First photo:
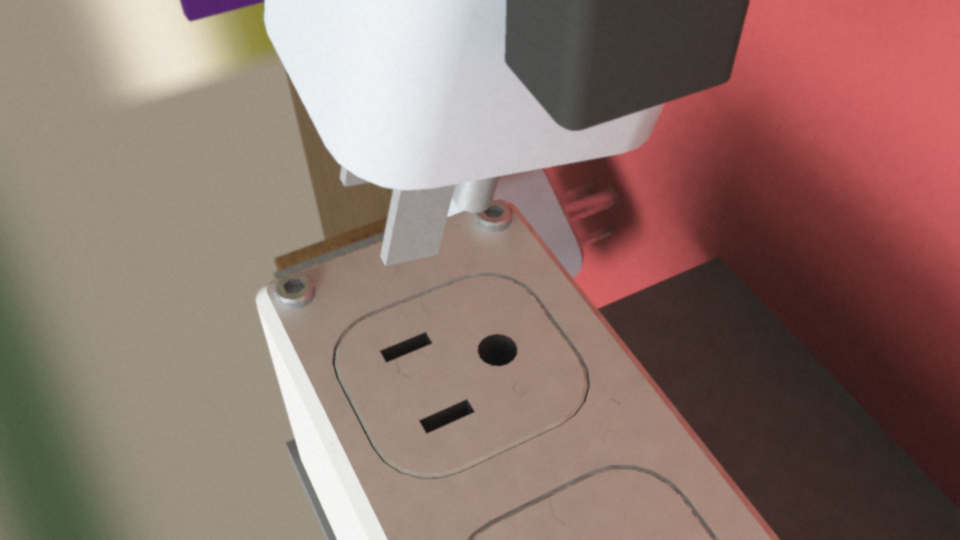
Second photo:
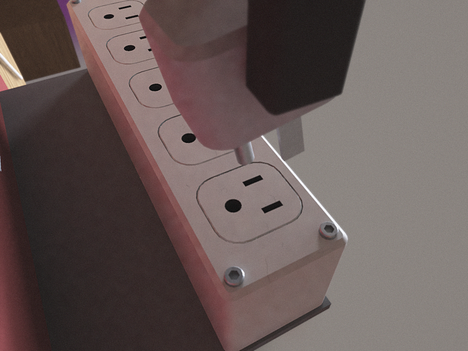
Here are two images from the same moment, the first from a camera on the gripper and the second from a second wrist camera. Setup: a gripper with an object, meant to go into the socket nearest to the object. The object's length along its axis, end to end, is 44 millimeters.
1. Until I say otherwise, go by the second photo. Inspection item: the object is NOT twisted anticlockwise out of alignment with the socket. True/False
True
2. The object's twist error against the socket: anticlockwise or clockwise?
The twist error is clockwise.
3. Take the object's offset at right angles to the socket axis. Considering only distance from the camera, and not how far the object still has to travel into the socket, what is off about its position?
It is too close to the camera
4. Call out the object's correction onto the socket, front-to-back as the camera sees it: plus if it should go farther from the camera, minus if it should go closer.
+3 mm
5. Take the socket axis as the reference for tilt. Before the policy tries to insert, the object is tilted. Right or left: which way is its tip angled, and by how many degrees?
Right, 12 degrees
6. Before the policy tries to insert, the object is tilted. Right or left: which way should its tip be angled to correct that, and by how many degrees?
Left, 12 degrees
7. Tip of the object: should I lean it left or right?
Left.
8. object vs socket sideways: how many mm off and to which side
4 mm, right
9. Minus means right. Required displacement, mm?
4 mm
